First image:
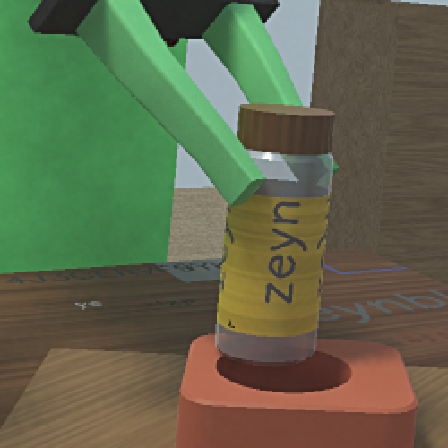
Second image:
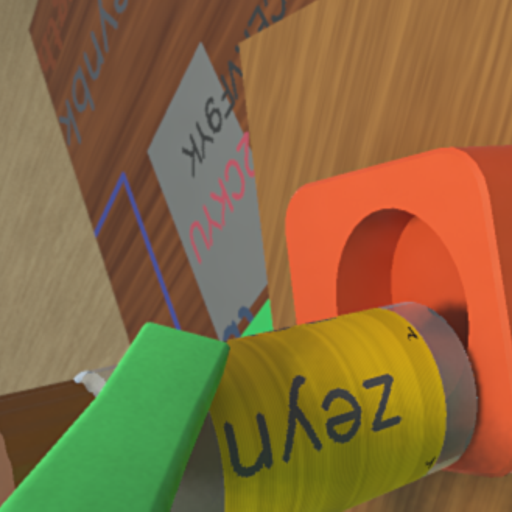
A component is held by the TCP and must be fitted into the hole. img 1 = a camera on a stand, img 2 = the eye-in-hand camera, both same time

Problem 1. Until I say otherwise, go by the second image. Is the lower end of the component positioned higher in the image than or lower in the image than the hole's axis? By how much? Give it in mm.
14.8 mm lower

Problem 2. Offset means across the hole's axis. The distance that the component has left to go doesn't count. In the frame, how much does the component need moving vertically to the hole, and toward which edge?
14.8 mm, toward the top edge

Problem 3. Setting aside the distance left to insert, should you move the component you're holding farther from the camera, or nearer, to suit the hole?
Farther

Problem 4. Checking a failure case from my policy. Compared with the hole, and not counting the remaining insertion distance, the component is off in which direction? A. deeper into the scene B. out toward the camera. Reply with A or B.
B
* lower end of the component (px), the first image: (264, 351)
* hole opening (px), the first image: (284, 368)
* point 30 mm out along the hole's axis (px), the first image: (293, 269)
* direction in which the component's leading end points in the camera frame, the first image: [-0.09, 1.00, 0.01]
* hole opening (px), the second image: (396, 309)
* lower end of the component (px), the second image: (425, 381)
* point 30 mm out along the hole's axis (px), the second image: (266, 338)
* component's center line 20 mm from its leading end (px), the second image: (342, 407)
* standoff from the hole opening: 0.2 mm
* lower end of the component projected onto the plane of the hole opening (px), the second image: (426, 381)
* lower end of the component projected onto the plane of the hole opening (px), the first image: (264, 351)
